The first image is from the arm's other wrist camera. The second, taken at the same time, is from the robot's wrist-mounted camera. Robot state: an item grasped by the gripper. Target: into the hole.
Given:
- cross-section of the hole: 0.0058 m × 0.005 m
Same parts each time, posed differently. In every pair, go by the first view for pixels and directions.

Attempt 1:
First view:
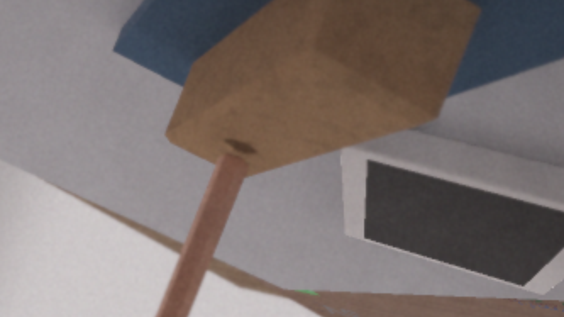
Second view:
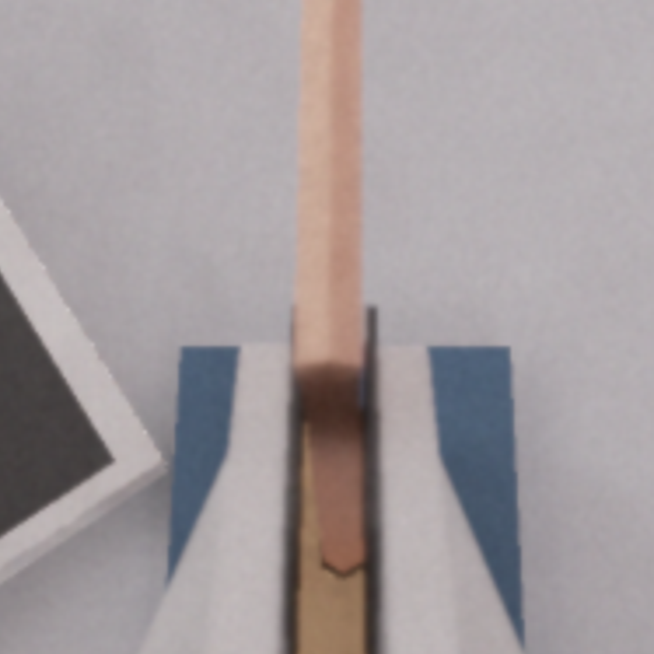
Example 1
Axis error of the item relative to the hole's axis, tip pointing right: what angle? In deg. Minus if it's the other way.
0
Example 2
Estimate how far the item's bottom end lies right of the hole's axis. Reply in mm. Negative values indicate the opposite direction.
0.0
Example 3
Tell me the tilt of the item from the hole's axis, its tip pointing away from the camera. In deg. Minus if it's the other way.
0
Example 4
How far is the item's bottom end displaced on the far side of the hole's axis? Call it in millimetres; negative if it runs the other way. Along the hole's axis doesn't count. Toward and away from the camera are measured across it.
0.0
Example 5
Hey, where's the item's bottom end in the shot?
(234, 159)
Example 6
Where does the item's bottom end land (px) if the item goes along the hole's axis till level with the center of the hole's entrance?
(239, 147)
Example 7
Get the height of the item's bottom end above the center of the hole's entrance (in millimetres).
2.1 mm

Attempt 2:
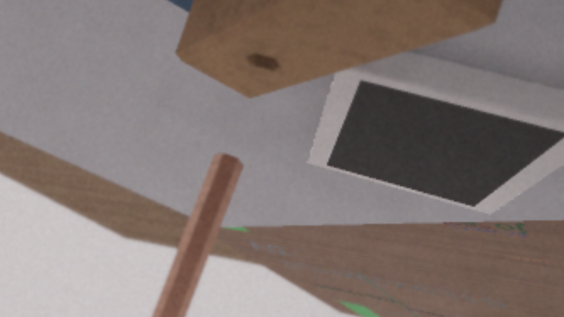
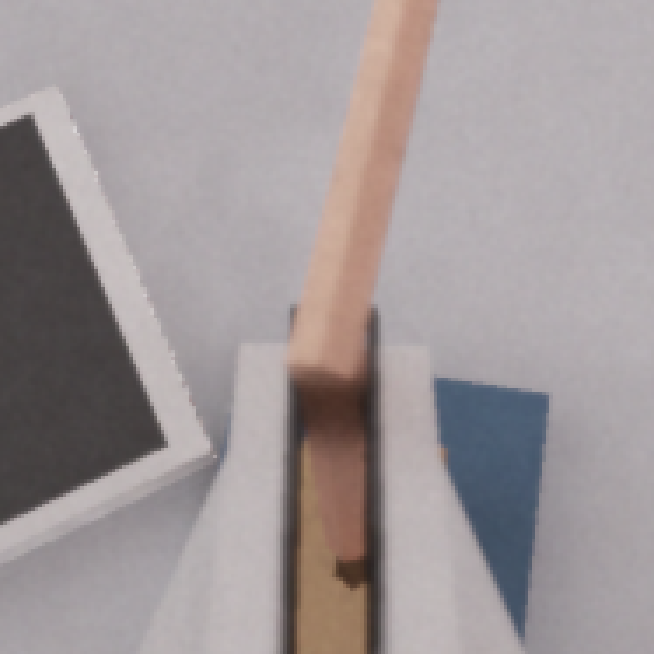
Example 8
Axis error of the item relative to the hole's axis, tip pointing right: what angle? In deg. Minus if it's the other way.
2
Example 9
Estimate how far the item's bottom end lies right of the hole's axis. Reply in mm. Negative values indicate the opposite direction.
-0.1
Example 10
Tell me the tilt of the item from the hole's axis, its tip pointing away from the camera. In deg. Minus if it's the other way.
1
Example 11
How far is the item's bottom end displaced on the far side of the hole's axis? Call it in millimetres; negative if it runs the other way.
0.0
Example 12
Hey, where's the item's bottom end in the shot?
(229, 158)
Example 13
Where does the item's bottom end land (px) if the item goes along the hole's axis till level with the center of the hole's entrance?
(262, 62)
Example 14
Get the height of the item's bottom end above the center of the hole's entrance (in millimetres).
16.3 mm

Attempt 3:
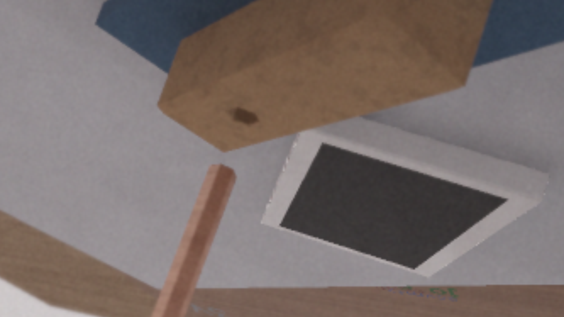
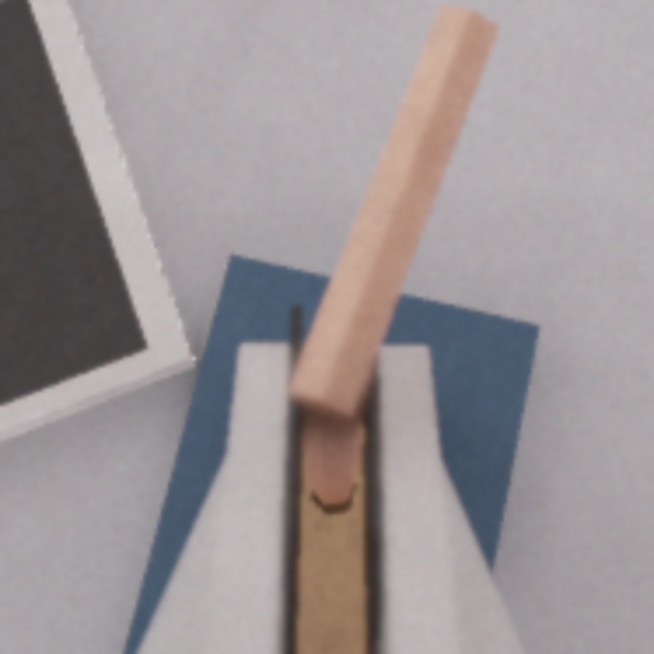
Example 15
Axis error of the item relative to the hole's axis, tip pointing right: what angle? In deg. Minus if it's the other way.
1
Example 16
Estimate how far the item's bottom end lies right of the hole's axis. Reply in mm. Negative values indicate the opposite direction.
-0.1
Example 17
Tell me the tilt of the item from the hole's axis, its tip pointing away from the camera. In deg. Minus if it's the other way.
1
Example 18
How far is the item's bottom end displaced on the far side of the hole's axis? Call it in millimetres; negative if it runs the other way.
0.0
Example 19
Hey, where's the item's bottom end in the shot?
(223, 170)
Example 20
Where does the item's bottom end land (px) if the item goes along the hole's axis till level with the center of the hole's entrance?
(242, 117)
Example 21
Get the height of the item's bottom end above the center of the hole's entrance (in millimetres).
10.0 mm

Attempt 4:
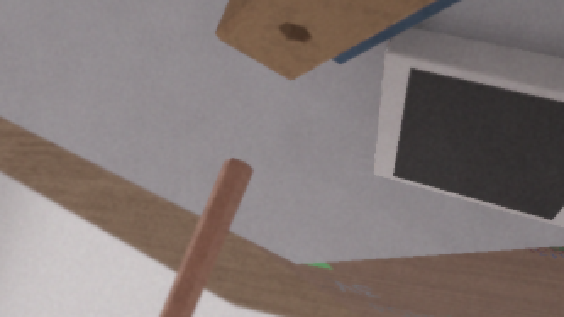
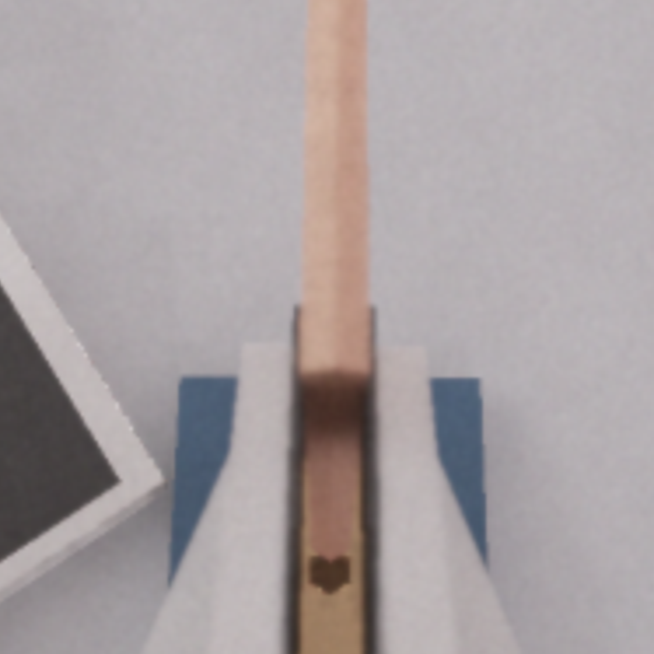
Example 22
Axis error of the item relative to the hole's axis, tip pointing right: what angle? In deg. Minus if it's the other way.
0
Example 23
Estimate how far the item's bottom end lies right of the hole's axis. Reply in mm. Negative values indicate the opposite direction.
0.0
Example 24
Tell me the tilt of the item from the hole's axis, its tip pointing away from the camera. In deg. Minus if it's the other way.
0
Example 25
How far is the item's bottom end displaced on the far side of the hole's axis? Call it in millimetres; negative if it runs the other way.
0.0
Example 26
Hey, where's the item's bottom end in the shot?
(239, 164)
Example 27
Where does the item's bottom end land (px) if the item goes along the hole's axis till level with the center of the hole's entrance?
(294, 33)
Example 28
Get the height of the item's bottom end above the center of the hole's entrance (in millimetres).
23.2 mm

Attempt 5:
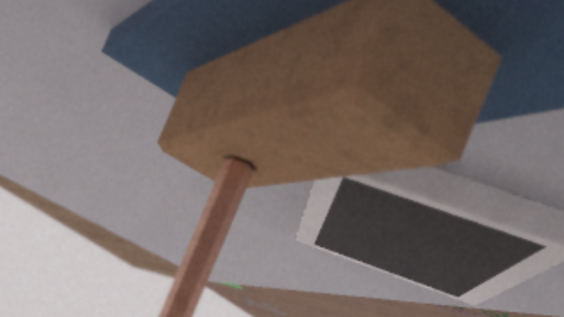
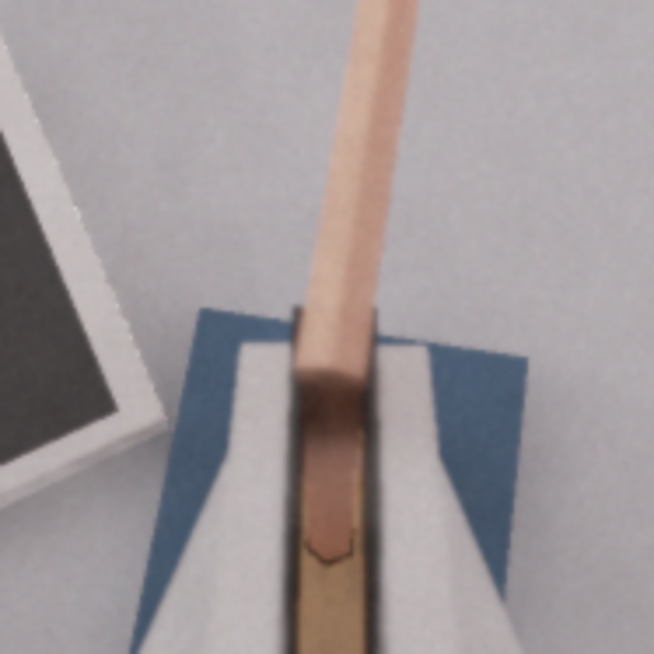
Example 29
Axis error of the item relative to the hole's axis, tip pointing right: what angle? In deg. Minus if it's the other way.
0
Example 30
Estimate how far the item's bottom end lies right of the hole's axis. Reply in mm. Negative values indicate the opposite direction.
0.0
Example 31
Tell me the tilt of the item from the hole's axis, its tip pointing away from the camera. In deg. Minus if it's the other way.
0
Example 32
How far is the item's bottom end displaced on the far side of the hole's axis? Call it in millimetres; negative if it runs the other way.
0.0
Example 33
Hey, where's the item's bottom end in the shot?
(239, 164)
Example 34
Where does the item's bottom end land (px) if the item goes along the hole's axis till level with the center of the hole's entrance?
(240, 163)
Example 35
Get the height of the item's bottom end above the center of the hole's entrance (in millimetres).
0.2 mm

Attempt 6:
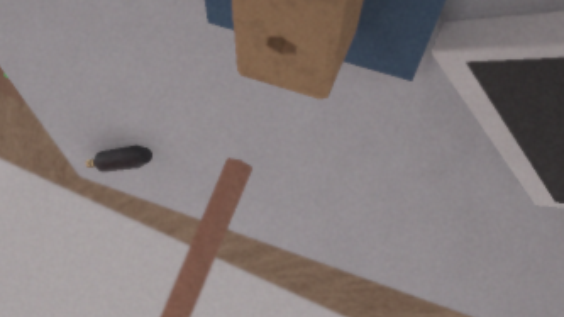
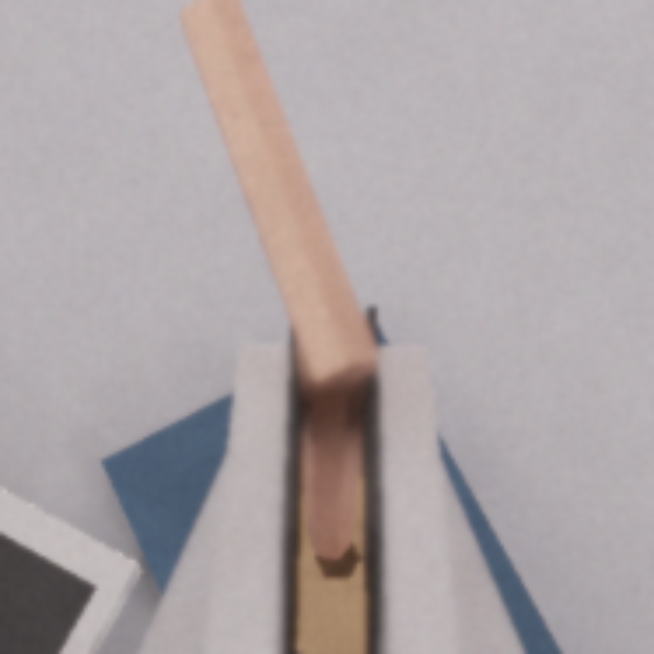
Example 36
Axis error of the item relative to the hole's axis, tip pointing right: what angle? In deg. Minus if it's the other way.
0
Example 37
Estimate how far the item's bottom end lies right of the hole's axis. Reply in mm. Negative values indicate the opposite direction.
1.4
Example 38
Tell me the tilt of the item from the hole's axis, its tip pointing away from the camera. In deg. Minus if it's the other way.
0
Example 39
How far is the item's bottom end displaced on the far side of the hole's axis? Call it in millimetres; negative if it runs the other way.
-0.8
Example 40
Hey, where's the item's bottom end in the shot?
(239, 164)
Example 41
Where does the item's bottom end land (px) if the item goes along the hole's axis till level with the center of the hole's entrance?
(288, 47)
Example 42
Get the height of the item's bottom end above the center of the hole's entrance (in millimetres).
20.8 mm
